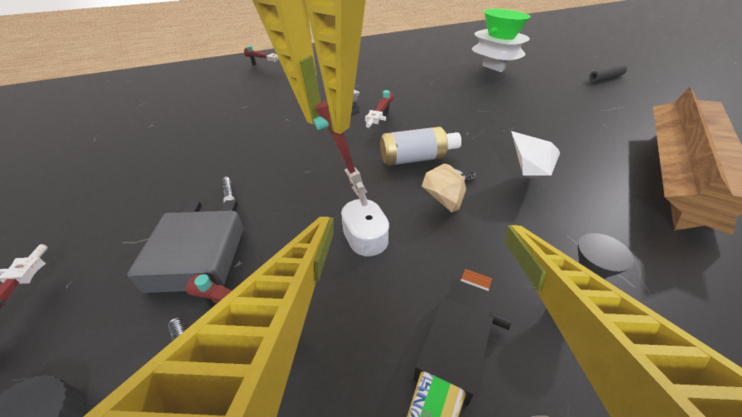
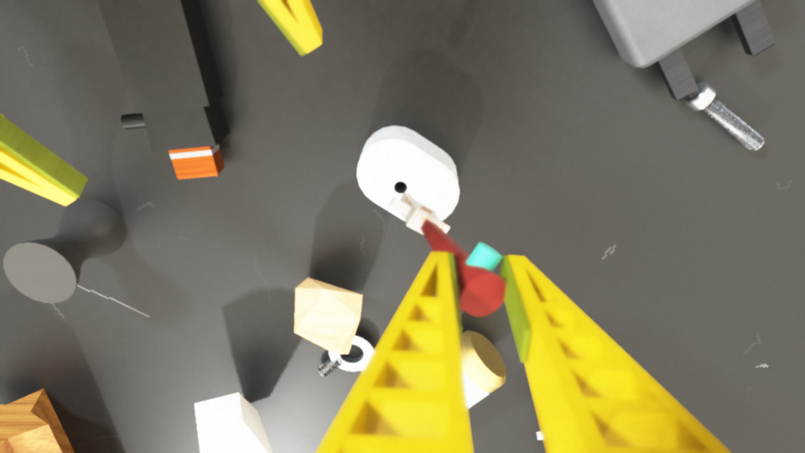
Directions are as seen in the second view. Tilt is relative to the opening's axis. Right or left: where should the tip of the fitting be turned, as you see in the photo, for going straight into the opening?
right

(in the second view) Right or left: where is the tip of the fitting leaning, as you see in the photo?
left

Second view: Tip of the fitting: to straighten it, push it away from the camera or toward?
Toward

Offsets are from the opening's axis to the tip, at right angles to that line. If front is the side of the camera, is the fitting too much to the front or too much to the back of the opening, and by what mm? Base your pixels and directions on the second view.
Too much to the front, 0.7 mm.

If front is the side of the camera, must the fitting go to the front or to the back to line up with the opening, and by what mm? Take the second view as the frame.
To the back, 0.7 mm.

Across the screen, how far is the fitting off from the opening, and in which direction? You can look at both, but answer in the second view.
1.9 mm to the right
